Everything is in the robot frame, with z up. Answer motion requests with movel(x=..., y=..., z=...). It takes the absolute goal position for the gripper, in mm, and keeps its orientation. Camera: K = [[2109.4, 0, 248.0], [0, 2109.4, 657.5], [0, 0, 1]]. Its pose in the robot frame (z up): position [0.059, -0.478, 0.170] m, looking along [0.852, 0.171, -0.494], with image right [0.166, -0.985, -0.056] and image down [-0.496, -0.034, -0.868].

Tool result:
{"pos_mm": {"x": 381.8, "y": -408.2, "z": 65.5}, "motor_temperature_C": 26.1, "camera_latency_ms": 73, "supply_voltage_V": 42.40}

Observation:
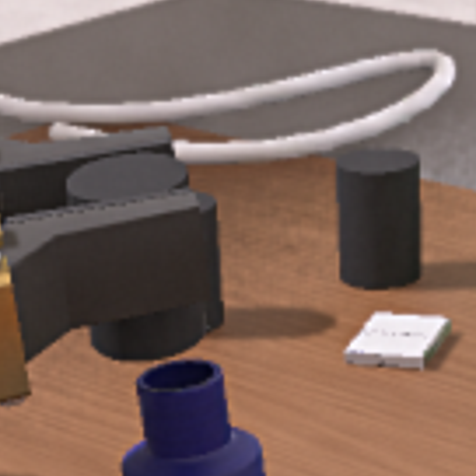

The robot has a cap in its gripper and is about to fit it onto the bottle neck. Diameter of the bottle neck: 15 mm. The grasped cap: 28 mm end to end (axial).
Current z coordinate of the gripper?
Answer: 65.5 mm
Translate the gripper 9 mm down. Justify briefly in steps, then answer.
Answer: Now at {"x": 381.8, "y": -408.2, "z": 65.5}
Move by {"x": 0.0, "y": 0.0, "z": -9.0}
x: 381.8 + 0.0 = 381.8
y: -408.2 + 0.0 = -408.2
z: 65.5 - 9.0 = 56.5
So: movel(x=381.8, y=-408.2, z=56.5)
